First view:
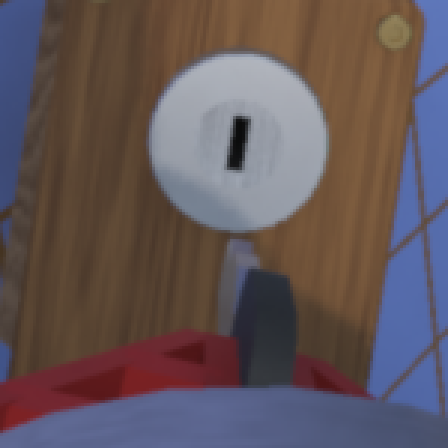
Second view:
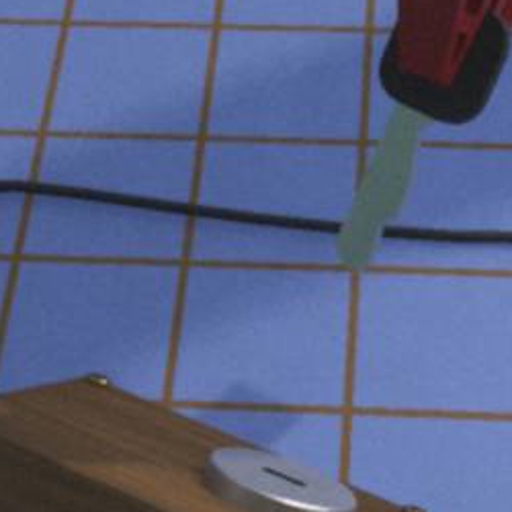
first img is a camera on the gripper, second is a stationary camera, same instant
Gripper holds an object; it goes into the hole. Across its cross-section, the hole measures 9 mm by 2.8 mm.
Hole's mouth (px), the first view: [238, 143]
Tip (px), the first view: [235, 256]
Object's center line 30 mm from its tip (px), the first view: [243, 354]
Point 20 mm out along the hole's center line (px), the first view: [237, 188]
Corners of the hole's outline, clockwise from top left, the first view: [234, 115], [250, 118], [242, 172], [225, 169]
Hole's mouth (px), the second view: [284, 477]
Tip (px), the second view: [351, 267]
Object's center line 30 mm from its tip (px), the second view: [418, 114]
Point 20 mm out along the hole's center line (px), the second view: [316, 380]
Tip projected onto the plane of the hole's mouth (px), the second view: [281, 476]
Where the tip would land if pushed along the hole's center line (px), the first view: [237, 147]

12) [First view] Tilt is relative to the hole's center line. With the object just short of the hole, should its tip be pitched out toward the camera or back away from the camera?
Out toward the camera

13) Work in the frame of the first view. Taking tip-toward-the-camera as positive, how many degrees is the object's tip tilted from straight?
-6 degrees

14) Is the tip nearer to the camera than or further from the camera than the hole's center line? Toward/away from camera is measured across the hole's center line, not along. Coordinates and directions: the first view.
Further

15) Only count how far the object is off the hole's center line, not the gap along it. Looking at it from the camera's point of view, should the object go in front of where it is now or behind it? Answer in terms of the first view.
front

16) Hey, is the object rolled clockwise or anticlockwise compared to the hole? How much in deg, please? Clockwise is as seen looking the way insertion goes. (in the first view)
Clockwise, 5°

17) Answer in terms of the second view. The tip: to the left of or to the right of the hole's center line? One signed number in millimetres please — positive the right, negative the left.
-1

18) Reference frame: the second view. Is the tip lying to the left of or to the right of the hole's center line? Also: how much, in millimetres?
Left, 1 mm
